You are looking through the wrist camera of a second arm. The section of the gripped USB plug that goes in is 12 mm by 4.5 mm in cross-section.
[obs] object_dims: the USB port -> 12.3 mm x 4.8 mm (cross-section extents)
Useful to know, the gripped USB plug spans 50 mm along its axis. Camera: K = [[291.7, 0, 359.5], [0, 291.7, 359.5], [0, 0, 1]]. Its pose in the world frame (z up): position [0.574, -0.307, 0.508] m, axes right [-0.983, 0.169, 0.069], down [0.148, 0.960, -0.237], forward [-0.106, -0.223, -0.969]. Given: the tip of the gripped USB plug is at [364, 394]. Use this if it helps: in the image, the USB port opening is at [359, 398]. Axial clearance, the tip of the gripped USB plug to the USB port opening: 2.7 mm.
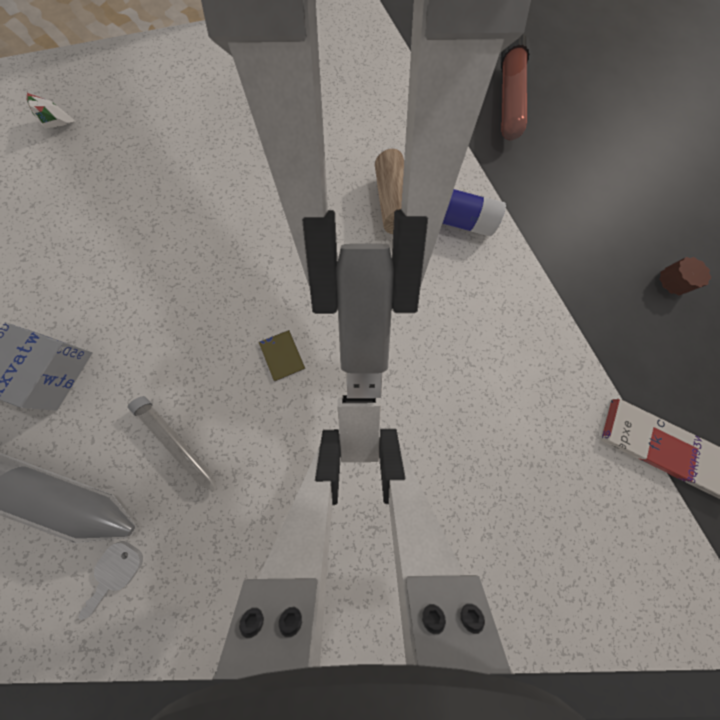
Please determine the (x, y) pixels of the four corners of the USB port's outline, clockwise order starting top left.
[342, 394], [375, 394], [376, 403], [341, 403]
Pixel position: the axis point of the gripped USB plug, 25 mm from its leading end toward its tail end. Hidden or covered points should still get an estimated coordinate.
[364, 332]
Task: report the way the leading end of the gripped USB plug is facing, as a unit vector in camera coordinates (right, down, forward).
[0.00, 0.84, 0.55]
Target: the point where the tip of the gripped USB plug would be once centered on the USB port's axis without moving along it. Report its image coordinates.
[359, 393]
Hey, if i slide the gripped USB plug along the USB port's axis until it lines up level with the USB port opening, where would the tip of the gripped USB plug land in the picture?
[364, 400]
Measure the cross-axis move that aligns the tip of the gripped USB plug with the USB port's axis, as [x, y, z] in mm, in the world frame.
[1.7, -0.9, -0.7]
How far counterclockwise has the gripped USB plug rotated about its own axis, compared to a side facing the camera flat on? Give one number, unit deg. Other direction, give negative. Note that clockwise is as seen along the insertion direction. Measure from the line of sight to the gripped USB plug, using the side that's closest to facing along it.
+1
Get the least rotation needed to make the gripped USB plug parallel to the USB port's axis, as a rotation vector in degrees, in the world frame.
[0, 0, 0]
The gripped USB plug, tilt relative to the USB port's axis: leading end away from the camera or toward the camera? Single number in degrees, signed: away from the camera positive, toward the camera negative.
-1
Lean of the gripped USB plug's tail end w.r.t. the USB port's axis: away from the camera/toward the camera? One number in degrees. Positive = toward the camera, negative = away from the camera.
-1
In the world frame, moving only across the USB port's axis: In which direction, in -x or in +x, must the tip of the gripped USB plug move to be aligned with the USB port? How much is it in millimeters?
1.7 mm +x
